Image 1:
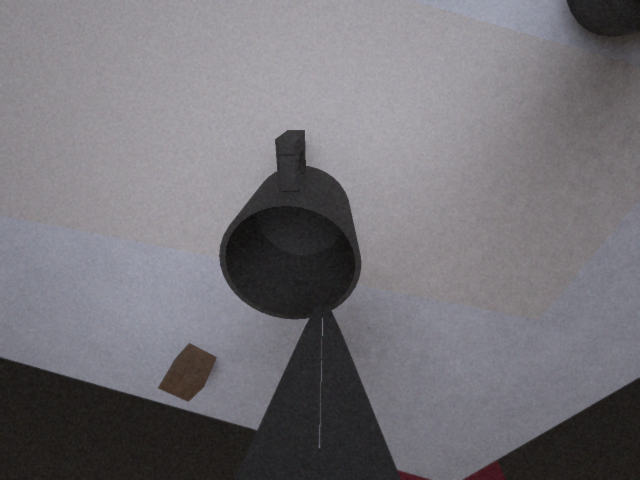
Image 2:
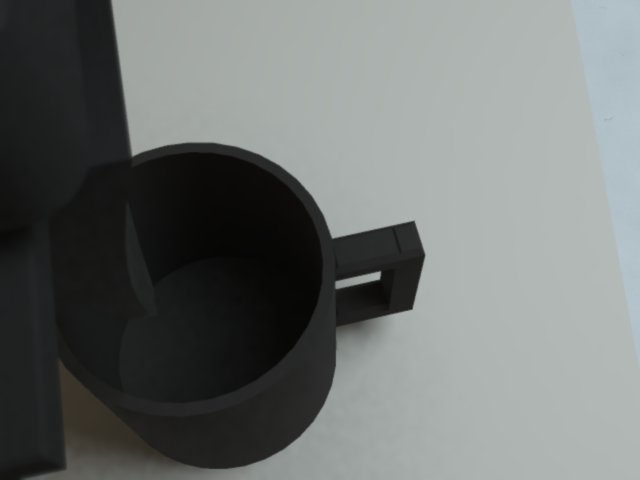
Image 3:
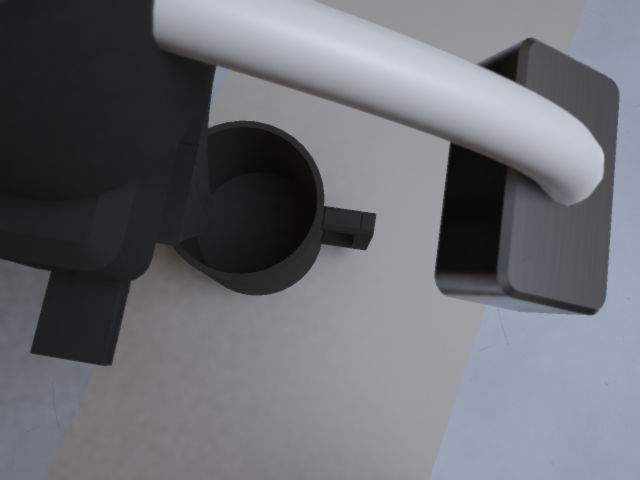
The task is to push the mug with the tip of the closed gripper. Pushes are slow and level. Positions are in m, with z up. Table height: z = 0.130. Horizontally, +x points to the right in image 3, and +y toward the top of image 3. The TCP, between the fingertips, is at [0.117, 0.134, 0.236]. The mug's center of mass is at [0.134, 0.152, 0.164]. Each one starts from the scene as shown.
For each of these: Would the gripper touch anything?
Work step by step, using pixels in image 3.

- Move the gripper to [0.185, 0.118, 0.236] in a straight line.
Path of the gripper's tip: [208, 222] to [356, 258]
Height above the table: 0.106 m to 0.106 m
Nothing is in the way.
Answer: No.

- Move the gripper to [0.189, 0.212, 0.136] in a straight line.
Path of the gripper's tip: [208, 222] to [351, 140]
Height above the table: 0.106 m to 0.006 m
After 0.068 m, a finger hits the mug at [295, 147].
Answer: Yes.

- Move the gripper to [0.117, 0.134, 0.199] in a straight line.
Path of the gripper's tip: [208, 222] to [221, 237]
Height above the table: 0.106 m to 0.069 m
Nothing is in the way.
Answer: No.
